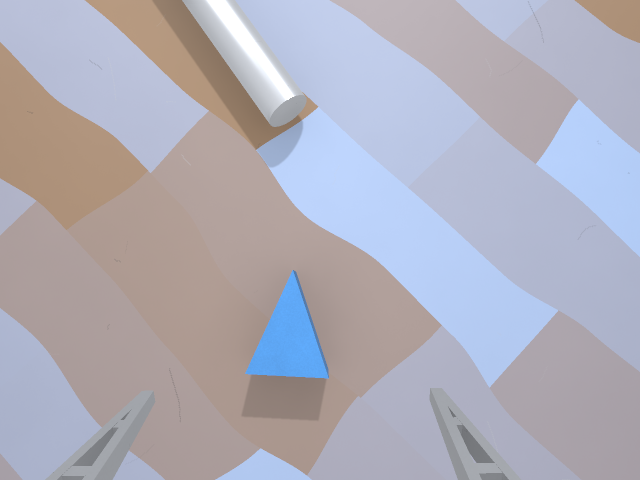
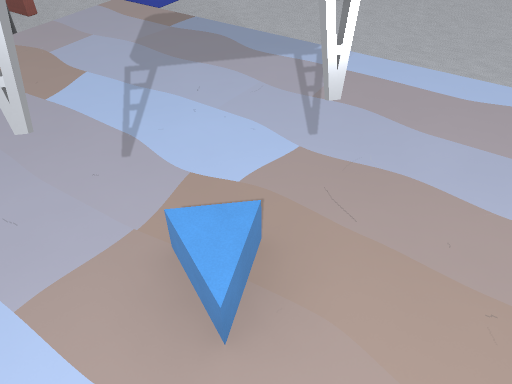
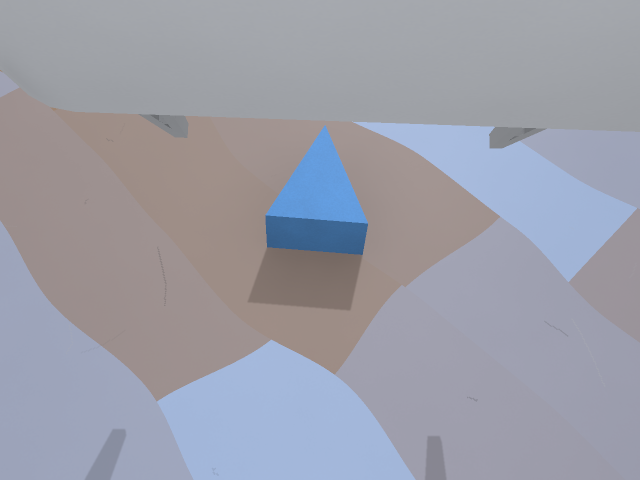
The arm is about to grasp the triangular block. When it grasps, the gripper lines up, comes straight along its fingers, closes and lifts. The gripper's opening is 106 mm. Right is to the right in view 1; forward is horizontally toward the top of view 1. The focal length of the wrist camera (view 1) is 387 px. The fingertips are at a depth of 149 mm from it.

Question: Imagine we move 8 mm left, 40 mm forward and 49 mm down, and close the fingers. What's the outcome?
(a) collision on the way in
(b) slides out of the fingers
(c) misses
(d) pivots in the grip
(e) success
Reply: e
